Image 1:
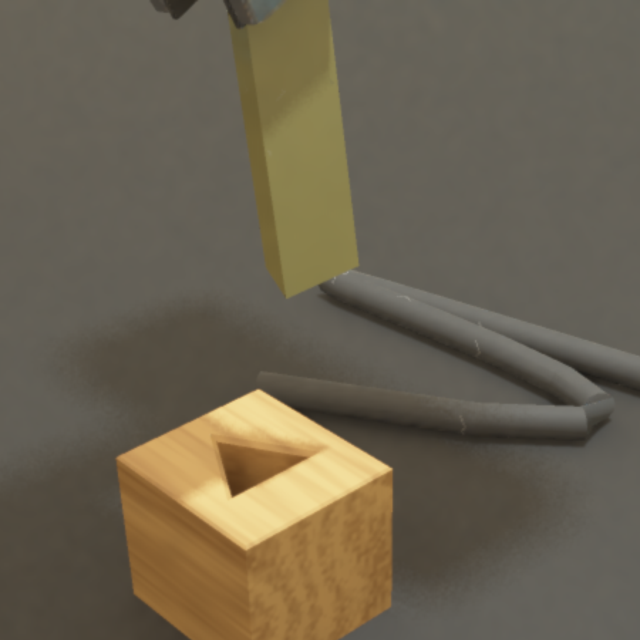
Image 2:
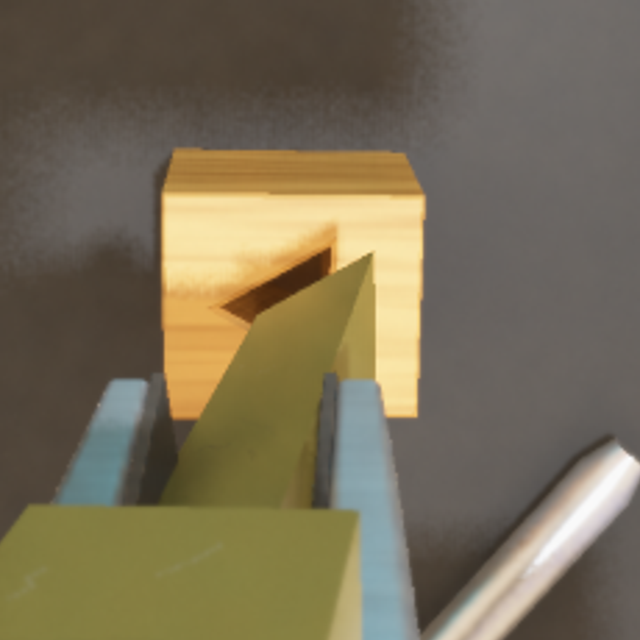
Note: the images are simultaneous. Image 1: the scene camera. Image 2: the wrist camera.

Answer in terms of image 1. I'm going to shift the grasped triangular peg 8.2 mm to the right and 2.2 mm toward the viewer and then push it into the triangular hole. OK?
Not yet. That move goes the wrong way. Swing the grasped triangular peg's back end 5° to the right and 7° toward the viewer, pivoting on its tip. Twist it 2° clockwise, as seen from its back end. Shift the grasped triangular peg 8.2 mm to the left and 2.2 mm toward the viewer. Then guide it straight in.
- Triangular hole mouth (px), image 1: (252, 461)
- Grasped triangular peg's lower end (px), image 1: (303, 277)
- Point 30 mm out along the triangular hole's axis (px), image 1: (240, 272)
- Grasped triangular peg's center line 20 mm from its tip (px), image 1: (283, 126)
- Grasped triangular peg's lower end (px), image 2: (336, 315)
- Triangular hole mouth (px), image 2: (293, 309)
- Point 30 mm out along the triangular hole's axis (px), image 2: (299, 399)
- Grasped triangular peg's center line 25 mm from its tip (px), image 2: (301, 403)
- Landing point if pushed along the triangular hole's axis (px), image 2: (324, 244)
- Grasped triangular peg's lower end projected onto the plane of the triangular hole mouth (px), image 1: (309, 449)
